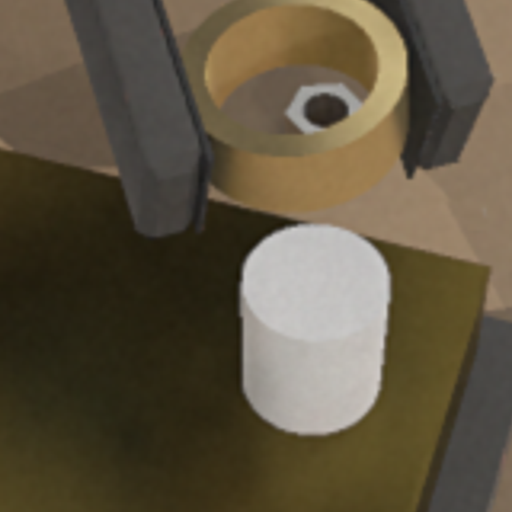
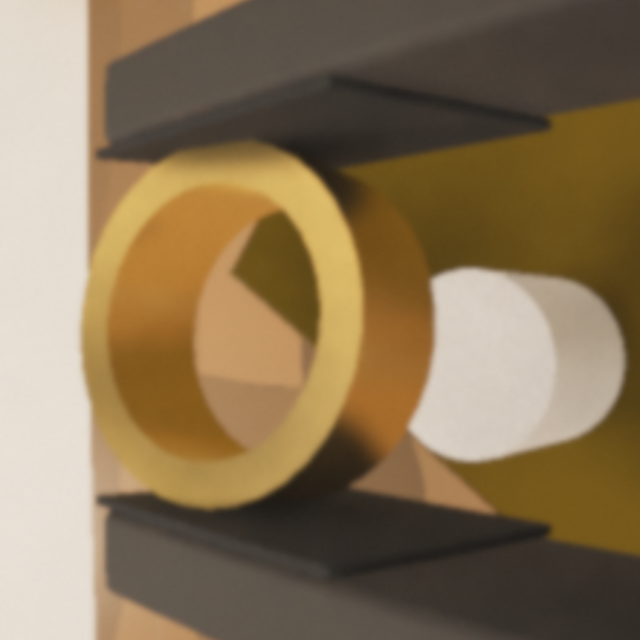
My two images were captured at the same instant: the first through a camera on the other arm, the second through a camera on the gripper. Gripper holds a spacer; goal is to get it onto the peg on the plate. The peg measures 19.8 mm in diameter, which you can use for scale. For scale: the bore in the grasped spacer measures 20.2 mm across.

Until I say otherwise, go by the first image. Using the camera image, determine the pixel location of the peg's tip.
(315,281)
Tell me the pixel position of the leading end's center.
(297,127)
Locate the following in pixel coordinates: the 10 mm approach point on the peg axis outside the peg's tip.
(318,233)
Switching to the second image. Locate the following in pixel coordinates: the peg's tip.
(468,365)
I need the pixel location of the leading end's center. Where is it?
(289,332)
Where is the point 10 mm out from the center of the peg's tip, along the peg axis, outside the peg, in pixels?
(421,368)
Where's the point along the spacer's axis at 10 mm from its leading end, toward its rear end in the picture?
(207,321)
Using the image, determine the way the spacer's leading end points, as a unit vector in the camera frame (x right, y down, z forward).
[0.68, 0.09, 0.73]
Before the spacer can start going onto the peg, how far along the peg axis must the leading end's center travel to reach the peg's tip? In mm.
31.1 mm
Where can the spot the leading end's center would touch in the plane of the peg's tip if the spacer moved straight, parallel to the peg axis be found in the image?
(468,331)
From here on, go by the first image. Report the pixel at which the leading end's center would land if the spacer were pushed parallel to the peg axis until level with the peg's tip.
(291,287)
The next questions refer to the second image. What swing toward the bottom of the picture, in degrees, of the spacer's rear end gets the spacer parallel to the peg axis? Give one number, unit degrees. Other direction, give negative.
5
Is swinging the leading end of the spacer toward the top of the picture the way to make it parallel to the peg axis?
Yes
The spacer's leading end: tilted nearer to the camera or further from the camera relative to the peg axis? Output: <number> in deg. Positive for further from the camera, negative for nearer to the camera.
0
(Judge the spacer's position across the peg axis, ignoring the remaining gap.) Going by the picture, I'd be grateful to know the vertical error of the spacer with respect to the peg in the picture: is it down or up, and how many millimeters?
Up, 3.4 mm
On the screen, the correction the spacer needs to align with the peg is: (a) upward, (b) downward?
(b) downward
